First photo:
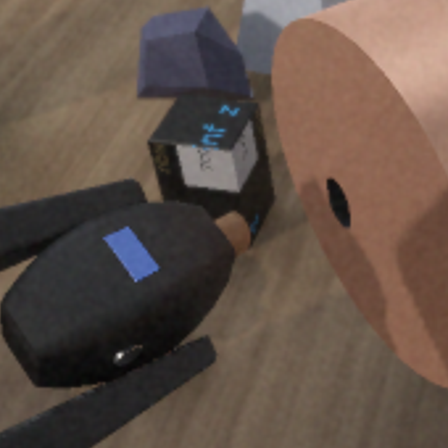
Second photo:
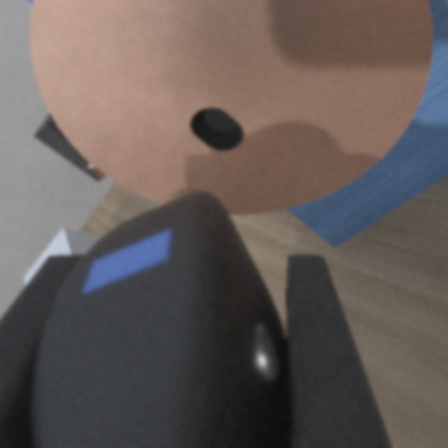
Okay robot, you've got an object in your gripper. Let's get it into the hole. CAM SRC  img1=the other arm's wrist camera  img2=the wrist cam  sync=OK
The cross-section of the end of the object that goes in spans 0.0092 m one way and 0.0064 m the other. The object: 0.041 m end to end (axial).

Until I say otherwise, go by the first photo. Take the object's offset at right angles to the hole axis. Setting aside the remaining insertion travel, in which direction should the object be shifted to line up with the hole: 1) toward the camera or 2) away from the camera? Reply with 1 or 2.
1

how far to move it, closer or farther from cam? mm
closer, 1.6 mm

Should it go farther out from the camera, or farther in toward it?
Farther in toward the camera, 1.6 mm.

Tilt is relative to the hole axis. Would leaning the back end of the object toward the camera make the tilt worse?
Yes

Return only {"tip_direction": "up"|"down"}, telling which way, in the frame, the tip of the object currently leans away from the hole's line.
{"tip_direction": "up"}

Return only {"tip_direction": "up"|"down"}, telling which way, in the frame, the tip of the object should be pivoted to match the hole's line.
{"tip_direction": "down"}

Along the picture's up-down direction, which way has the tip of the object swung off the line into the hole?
Upward

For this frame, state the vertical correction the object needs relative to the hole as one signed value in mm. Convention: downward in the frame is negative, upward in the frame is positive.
-2.9 mm

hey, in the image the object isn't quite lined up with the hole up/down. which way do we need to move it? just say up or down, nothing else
down

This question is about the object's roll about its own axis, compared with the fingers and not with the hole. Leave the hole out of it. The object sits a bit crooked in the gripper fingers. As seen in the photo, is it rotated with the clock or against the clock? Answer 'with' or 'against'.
against

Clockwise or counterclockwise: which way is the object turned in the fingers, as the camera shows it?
counterclockwise

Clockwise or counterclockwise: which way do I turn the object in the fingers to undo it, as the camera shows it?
clockwise

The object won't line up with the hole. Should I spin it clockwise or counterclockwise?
Spin it 20° counterclockwise.
